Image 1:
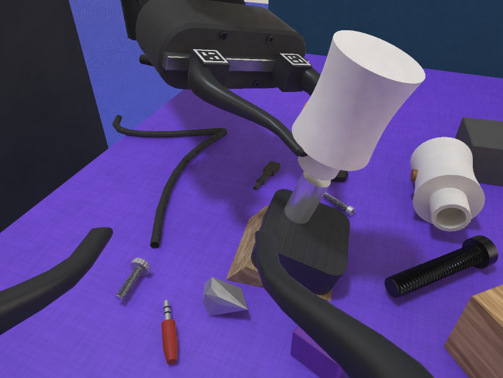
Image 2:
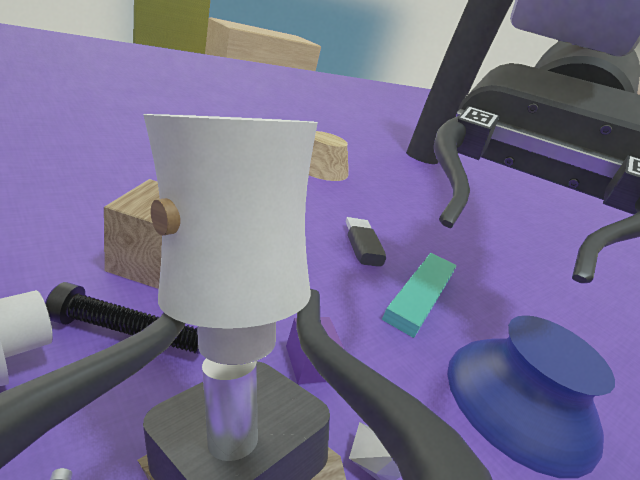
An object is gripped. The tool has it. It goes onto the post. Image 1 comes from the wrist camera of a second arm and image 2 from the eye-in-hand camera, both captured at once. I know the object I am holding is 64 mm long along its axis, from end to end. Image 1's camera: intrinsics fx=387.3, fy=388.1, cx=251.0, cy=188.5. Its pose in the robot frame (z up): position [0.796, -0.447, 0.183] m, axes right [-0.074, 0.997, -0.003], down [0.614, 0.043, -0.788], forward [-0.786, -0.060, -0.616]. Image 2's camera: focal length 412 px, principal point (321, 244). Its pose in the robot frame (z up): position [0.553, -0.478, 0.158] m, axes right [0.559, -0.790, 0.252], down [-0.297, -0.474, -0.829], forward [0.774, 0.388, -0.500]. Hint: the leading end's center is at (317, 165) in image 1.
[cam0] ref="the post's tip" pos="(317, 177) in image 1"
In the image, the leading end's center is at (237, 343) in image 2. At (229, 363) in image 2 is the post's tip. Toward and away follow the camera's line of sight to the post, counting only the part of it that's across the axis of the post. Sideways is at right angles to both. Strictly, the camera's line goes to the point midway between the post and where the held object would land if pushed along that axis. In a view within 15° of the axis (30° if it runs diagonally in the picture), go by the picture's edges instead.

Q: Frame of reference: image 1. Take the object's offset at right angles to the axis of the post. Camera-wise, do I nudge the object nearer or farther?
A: farther
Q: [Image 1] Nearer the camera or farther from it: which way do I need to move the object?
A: Farther from it.
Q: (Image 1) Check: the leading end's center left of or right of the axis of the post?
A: left
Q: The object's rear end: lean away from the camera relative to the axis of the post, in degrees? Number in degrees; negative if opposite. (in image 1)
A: -1.4
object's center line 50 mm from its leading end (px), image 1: (363, 84)
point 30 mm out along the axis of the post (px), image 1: (341, 133)
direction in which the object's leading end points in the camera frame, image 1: [-0.29, 0.69, 0.67]
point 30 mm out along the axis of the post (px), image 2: (225, 272)
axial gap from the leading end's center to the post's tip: 8 mm
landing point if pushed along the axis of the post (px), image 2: (238, 365)
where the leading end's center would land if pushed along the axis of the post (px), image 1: (311, 176)
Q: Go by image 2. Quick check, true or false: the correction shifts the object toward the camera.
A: False
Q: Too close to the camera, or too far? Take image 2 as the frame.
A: Too close.
